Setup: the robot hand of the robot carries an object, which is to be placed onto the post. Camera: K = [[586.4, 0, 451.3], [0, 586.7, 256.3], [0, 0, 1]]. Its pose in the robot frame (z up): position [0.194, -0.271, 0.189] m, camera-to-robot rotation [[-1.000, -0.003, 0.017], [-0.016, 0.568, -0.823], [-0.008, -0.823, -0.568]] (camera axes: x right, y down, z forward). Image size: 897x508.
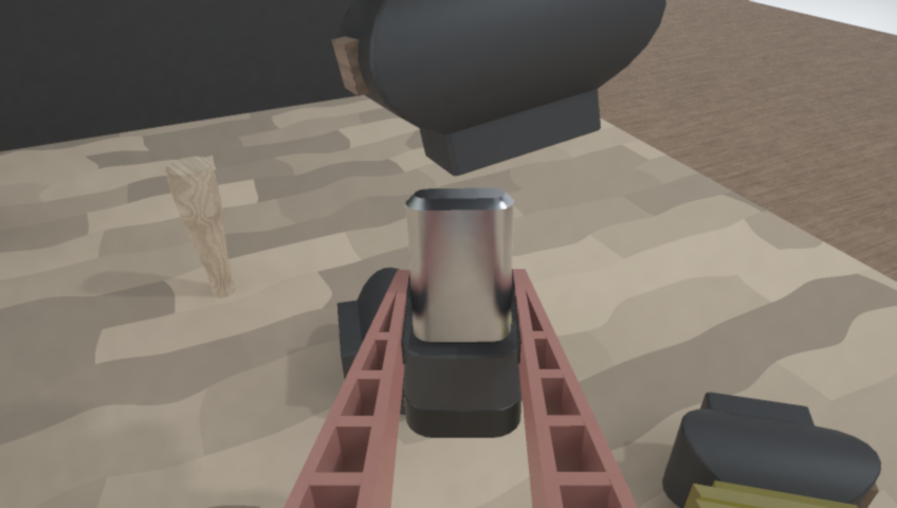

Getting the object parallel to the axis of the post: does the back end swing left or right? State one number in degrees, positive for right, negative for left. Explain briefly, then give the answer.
Leading end at (510, 143)
20 mm back along its center line: (495, 47)
If it were straight, that would be at (513, 45)
The difference has a component of 17.9 px left
At about 5.0 px/mm, that's 17.9 / 5.0 = 3.6 mm
Its back end leans asin(3.6 / 20) = 10° that way, so its leading end points right
Final answer: 10
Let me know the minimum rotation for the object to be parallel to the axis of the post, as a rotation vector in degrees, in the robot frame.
[0, -10, -1]
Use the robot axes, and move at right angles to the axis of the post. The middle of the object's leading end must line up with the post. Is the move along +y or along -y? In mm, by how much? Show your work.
Move right ≈ -11.3 mm, along [-1.00, 0.03, 0.02]
Move to the far side ≈ 0.2 mm, along [-0.03, -0.99, -0.12]
y: -11.3 × 0.03 + 0.2 × -0.99 = -0.5 mm
Final answer: 0.5 mm -y
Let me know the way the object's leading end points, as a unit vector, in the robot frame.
[-0.19, 0.12, -0.97]
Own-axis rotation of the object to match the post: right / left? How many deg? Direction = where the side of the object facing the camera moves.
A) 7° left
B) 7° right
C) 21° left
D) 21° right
C
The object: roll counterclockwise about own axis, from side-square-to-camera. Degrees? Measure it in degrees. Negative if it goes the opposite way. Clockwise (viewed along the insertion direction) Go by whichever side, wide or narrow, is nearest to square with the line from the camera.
23
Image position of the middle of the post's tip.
(459, 193)
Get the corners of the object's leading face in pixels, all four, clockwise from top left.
(424, 155), (557, 114), (604, 129), (454, 178)
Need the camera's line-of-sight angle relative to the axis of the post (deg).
69
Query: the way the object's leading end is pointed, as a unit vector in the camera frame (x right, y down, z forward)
[0.20, 0.87, 0.45]
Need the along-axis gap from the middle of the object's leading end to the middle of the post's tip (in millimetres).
11.6
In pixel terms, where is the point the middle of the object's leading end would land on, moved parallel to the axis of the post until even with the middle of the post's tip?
(509, 193)
